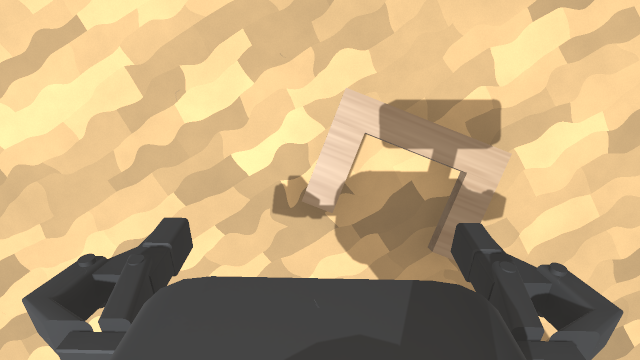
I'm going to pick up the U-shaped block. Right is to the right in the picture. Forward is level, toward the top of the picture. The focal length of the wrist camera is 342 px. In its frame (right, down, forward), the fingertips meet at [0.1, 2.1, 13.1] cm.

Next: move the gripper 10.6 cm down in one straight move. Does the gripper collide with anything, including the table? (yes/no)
no

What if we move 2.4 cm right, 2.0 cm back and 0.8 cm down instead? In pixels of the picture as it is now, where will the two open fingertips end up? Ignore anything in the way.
[257, 274] and [502, 279]

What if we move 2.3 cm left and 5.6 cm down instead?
[188, 206] and [372, 209]

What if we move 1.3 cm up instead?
[176, 243] and [468, 248]

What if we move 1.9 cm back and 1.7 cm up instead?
[174, 301] and [469, 307]

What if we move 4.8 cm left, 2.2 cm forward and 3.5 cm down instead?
[118, 169] and [326, 172]

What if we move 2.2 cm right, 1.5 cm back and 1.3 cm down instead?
[256, 260] and [493, 265]

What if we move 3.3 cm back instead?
[194, 316] and [449, 321]

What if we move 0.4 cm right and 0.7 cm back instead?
[203, 250] and [463, 255]
